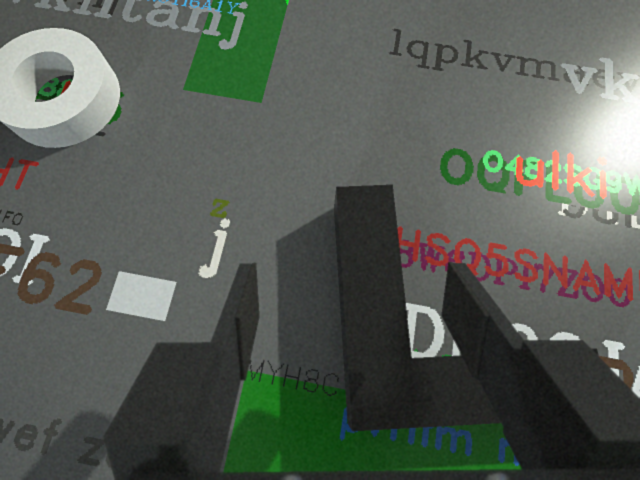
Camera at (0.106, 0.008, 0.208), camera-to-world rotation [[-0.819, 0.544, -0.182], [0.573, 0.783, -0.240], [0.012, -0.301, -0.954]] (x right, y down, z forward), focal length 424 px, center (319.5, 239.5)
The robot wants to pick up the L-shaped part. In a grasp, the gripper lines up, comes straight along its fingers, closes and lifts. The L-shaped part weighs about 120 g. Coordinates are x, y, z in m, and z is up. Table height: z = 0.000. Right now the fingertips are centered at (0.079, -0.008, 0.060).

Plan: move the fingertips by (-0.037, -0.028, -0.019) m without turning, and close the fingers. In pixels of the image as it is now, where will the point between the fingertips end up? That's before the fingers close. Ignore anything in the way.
(379, 196)

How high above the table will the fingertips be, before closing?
0.040 m

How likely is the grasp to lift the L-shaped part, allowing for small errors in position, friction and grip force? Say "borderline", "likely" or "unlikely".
unlikely
